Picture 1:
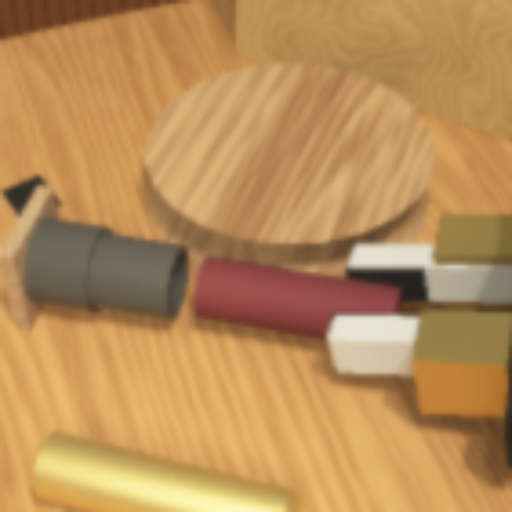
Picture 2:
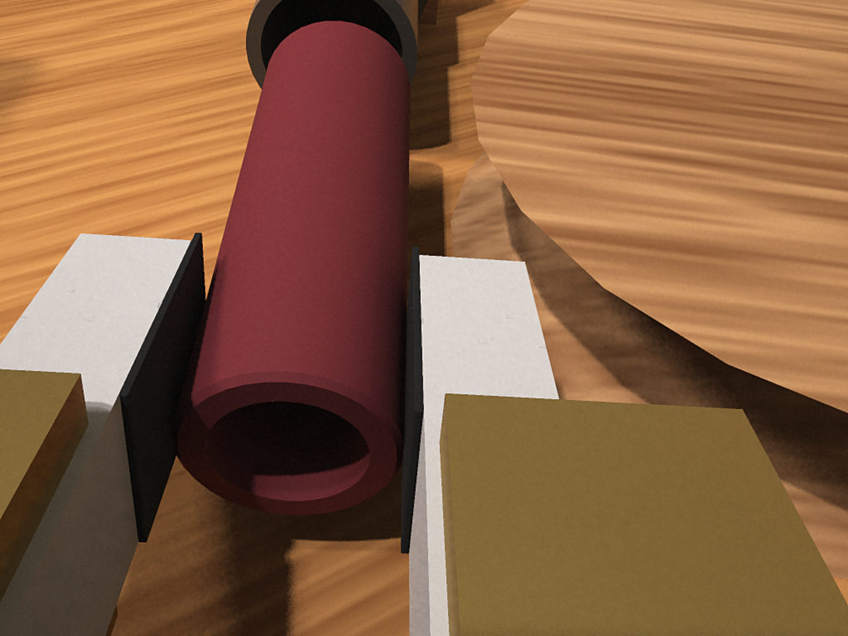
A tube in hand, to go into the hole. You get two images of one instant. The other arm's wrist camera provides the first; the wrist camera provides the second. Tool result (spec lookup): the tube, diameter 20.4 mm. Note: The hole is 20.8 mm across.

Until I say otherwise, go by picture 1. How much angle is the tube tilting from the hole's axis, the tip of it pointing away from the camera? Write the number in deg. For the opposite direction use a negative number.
0

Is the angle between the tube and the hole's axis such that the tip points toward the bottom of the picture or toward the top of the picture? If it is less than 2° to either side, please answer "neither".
neither

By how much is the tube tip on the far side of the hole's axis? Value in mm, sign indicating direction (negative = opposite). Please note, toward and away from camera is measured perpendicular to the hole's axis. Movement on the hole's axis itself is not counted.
2.0

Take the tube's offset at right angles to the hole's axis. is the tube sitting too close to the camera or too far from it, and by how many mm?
too far from the camera, 2.0 mm

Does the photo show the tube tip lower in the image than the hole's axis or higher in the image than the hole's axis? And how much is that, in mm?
higher, 0.2 mm
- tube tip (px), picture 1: (202, 286)
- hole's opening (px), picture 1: (178, 283)
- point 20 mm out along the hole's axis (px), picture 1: (237, 293)
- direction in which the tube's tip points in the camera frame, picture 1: [-0.97, -0.18, 0.14]
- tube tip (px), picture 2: (338, 89)
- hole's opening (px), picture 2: (332, 54)
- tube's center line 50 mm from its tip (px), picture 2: (303, 343)
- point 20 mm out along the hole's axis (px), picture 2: (320, 128)
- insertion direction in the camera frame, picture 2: [0.00, -0.70, 0.72]
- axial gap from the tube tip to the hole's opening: 7.7 mm
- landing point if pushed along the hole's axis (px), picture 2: (342, 63)
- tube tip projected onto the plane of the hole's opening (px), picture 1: (179, 282)
